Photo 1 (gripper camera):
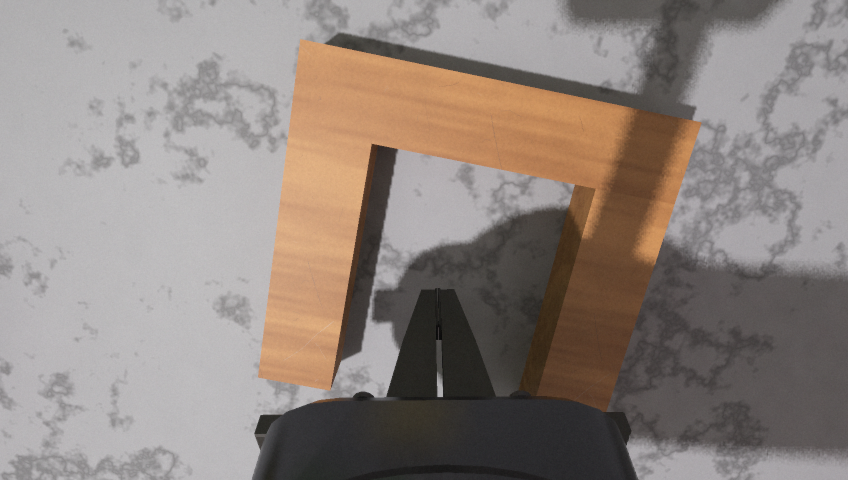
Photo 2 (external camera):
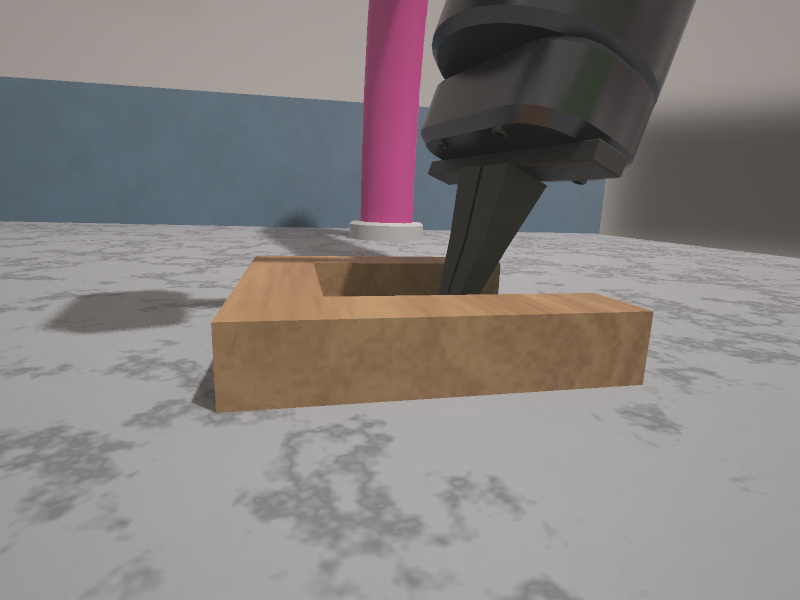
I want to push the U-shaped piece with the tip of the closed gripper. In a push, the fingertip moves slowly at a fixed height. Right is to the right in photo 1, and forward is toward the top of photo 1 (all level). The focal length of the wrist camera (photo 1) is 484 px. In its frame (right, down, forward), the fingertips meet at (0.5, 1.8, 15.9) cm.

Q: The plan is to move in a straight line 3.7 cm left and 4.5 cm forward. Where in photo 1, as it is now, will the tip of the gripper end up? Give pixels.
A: (319, 158)

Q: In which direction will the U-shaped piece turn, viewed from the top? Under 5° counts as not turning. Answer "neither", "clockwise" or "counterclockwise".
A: clockwise

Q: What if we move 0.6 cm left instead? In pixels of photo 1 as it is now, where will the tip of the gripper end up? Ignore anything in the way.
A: (418, 295)
